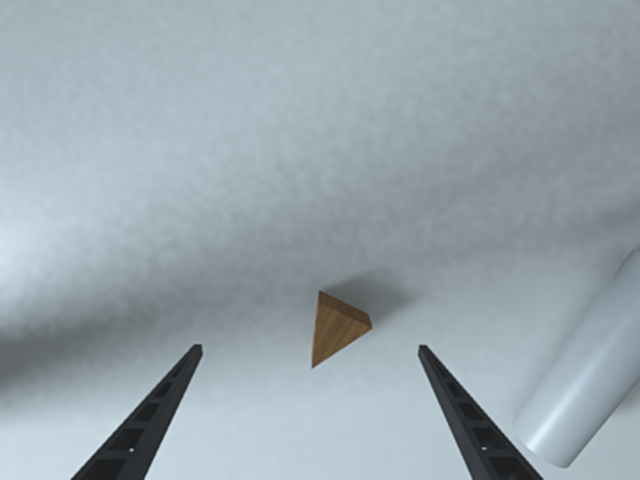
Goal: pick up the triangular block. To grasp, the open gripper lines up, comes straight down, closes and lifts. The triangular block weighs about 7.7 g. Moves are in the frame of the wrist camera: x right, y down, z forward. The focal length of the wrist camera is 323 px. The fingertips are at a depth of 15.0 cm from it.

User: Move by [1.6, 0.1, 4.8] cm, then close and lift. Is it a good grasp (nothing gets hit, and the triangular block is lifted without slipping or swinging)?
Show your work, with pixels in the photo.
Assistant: Open fingertips: [258, 324] and [421, 325]
Their height above the table: 1.0 cm
Way in: clear.
The fingers overlap it by 0.7 cm from their tips.
Width at the pads: 3.3 cm
Once gripped, the pads press on it head-on.
Weight: about 7.7 g
Center of mass: [333, 326], 0.7 cm horizontally from the middle of where it's gripped
The pads can hold that.
Answer: Yes.

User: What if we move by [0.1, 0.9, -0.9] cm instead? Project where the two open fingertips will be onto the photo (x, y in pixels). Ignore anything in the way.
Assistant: [197, 377] and [427, 377]

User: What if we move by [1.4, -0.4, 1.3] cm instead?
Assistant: [239, 332] and [437, 333]
